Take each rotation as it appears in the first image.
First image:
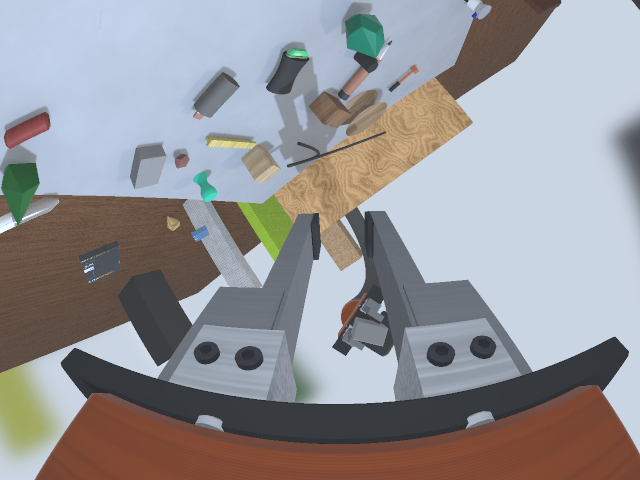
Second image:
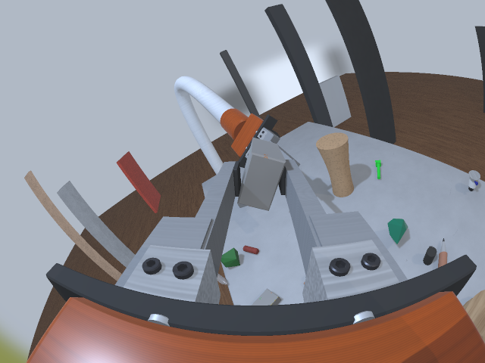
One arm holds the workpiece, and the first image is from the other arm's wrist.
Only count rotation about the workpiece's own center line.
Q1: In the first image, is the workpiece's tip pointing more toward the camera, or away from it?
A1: Toward

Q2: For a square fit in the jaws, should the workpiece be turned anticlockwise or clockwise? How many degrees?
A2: Clockwise, 18°

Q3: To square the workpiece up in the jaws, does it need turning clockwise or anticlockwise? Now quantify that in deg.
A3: Clockwise, 18°
